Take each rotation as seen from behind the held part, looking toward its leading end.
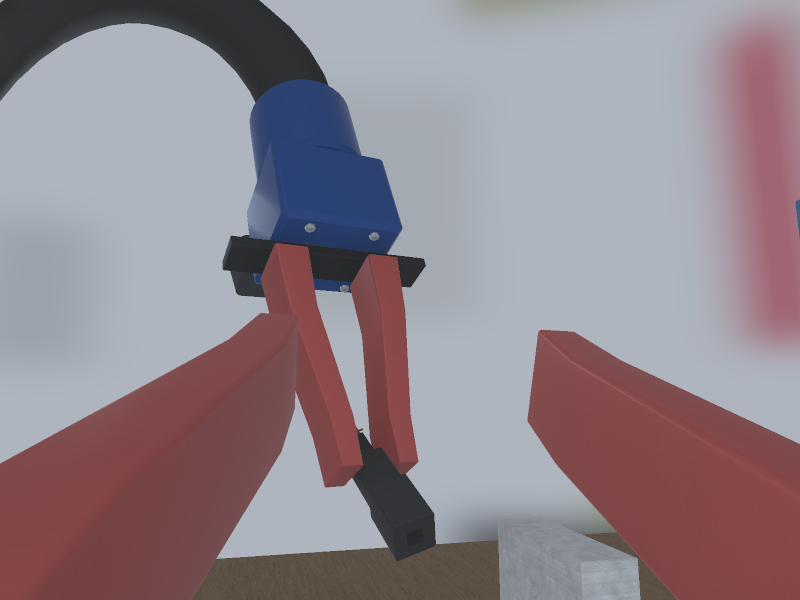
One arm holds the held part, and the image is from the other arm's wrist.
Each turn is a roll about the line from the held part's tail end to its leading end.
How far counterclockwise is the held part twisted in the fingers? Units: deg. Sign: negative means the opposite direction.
-18
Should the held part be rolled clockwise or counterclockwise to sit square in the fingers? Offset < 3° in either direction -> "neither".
counterclockwise
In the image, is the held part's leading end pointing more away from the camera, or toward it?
toward
